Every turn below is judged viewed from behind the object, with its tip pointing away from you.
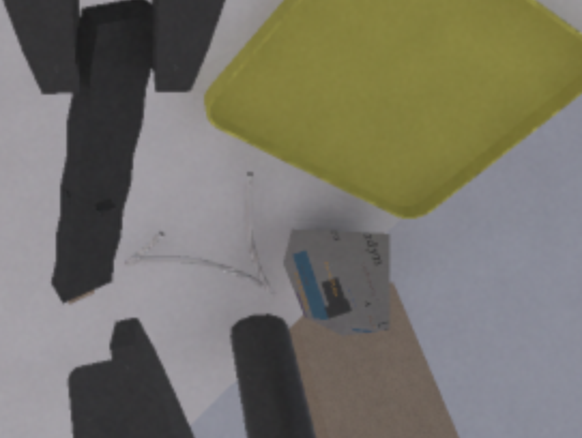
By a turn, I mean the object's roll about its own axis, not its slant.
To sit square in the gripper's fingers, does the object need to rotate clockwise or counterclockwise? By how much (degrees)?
30 deg clockwise
